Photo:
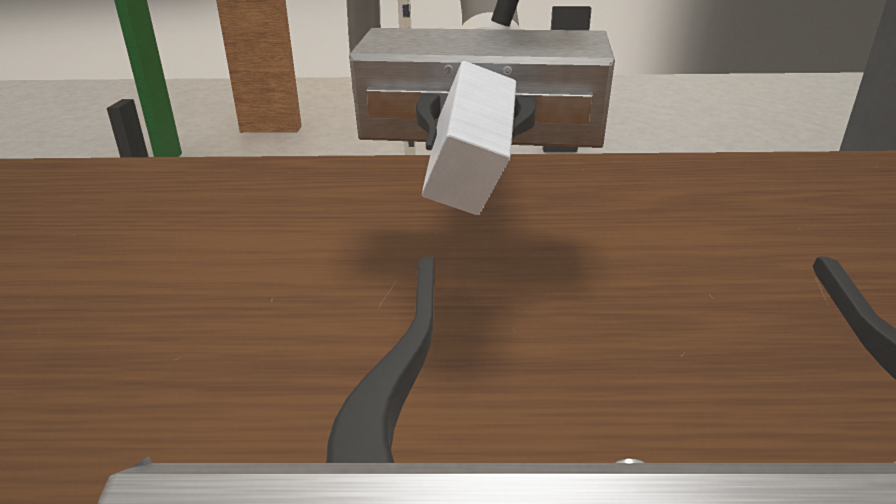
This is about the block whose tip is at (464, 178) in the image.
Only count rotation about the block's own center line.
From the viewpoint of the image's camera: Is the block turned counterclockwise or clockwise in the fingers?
Clockwise
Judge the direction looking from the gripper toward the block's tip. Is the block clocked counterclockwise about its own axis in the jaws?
Yes
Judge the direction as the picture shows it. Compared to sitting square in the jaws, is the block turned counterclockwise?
No
